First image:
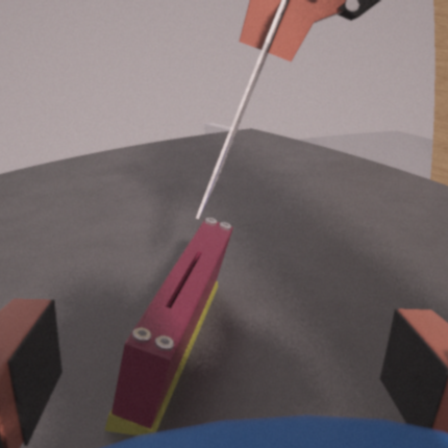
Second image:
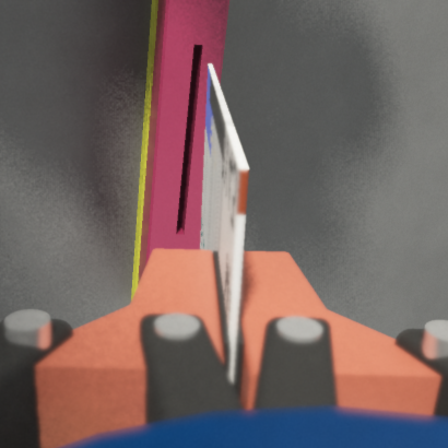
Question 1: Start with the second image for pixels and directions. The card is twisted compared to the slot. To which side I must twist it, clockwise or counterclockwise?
Clockwise

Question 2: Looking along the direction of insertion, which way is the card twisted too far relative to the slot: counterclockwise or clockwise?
counterclockwise

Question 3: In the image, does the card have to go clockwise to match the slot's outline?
Yes.

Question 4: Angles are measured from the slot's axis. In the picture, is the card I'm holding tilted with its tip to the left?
No

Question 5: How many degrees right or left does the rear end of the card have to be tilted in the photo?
5° right.
